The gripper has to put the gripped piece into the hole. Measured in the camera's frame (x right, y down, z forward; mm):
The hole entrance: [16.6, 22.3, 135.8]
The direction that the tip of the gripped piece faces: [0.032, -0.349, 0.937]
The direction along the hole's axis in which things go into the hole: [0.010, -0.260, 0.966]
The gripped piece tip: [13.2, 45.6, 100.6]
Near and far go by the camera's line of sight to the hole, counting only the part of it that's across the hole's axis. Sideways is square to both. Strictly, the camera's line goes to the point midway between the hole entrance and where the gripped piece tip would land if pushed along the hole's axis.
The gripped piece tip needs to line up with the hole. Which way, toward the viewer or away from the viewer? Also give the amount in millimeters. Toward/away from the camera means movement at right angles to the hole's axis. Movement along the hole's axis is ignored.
Toward, 12 mm

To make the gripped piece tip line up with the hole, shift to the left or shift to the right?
Right

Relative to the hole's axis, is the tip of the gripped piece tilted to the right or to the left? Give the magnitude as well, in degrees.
Right, 2°

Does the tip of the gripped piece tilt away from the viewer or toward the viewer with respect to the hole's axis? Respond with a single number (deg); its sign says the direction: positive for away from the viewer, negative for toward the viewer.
-5
